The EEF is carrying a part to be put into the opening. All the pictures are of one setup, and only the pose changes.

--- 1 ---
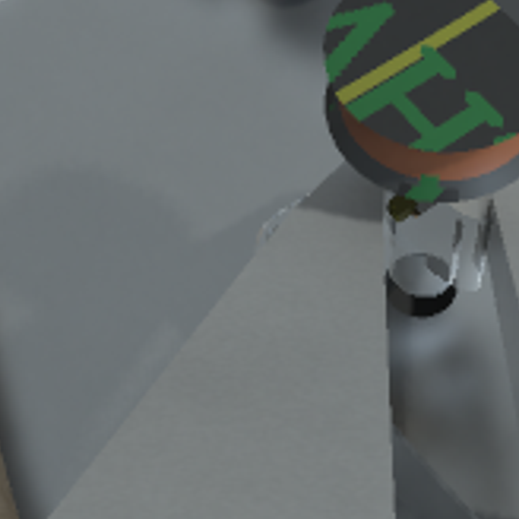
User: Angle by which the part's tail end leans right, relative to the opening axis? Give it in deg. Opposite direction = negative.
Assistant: 0
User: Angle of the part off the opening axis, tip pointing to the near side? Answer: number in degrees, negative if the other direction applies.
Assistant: 0
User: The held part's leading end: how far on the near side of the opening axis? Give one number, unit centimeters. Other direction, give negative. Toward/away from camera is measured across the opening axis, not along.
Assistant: 0.0
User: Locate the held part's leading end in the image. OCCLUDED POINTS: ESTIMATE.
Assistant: (422, 268)

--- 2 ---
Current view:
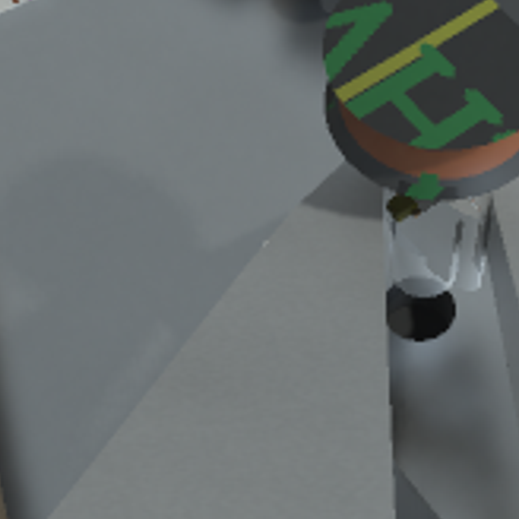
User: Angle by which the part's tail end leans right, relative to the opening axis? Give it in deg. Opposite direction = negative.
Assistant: 0
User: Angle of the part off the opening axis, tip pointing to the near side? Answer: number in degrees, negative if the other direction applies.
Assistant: 0
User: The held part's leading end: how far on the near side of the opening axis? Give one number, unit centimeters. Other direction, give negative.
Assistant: -0.3
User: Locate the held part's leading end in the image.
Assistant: (422, 269)

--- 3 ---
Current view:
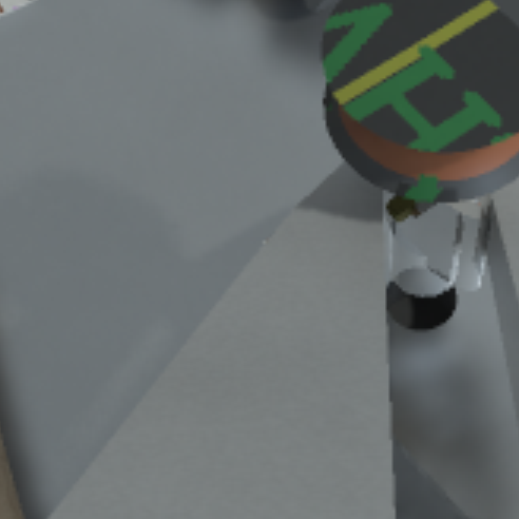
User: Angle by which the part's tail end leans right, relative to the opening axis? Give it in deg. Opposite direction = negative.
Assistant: 0
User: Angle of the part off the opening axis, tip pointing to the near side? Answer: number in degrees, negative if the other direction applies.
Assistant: 0
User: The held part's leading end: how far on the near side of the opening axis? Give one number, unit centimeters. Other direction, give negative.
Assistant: 0.0
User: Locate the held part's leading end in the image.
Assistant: (423, 268)

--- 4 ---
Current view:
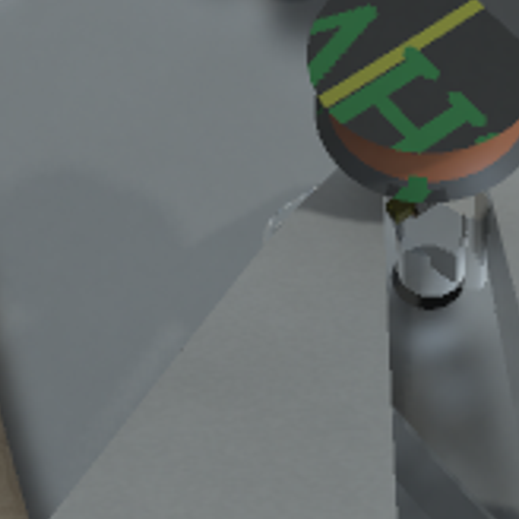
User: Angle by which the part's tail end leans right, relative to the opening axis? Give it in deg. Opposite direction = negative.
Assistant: -3
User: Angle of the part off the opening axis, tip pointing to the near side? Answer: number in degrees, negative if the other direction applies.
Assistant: 0
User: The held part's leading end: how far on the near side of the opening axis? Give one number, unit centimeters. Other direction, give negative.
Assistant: +0.1
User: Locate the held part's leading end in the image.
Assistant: (431, 268)

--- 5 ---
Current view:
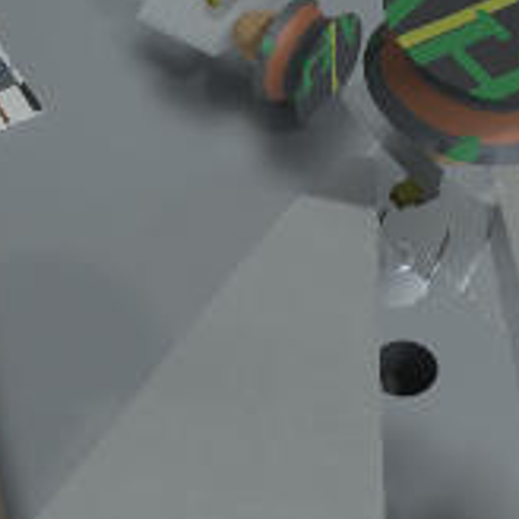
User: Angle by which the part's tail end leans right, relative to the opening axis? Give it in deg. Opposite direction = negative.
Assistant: +11
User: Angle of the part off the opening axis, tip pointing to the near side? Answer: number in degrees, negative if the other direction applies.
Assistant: 0
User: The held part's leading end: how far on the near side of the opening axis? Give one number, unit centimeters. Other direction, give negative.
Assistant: +0.2
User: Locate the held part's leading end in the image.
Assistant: (393, 280)

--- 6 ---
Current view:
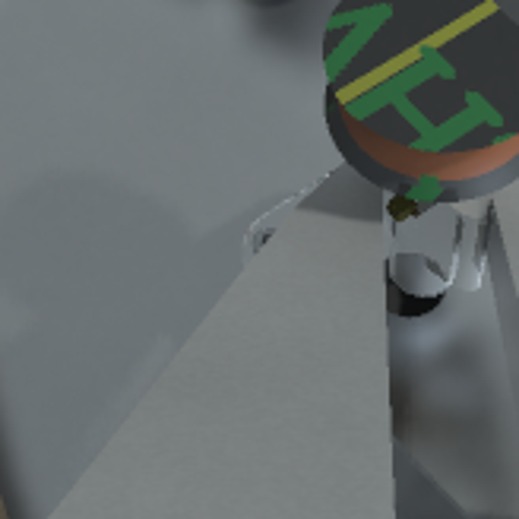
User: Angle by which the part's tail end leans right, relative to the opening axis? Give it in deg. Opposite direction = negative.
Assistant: 0
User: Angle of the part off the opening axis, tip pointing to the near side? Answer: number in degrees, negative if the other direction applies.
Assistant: 0
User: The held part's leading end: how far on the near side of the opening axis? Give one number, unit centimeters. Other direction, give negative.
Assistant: 0.0
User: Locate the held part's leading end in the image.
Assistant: (422, 268)
